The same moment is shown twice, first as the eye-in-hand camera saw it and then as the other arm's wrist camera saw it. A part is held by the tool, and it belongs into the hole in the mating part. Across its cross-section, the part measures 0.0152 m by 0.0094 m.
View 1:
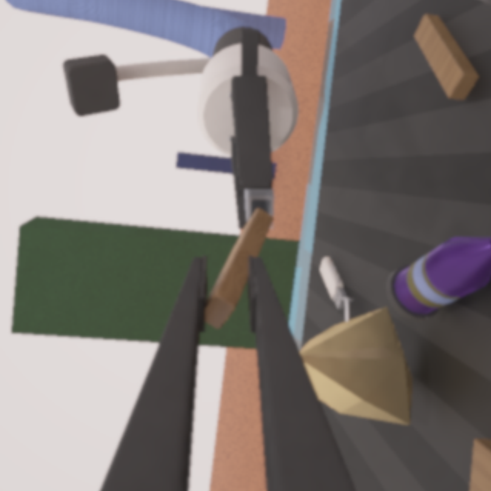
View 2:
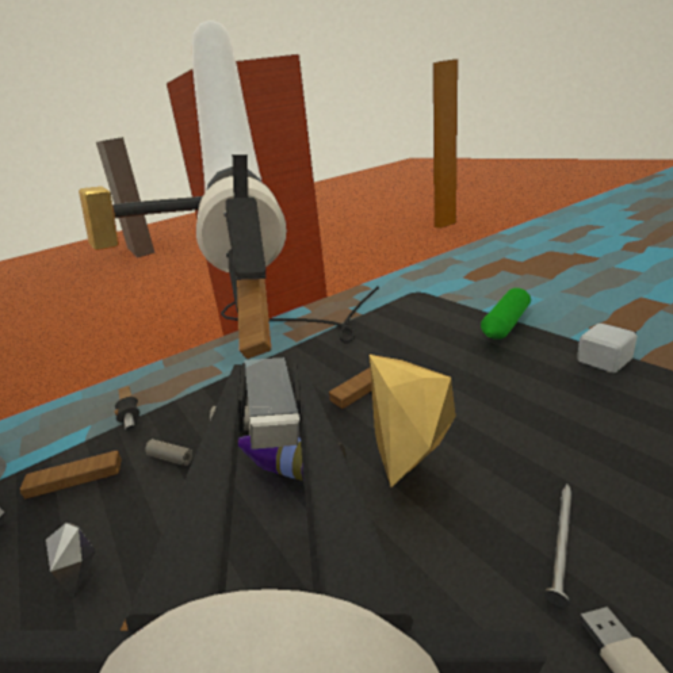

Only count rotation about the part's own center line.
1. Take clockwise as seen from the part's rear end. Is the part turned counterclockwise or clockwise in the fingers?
Clockwise
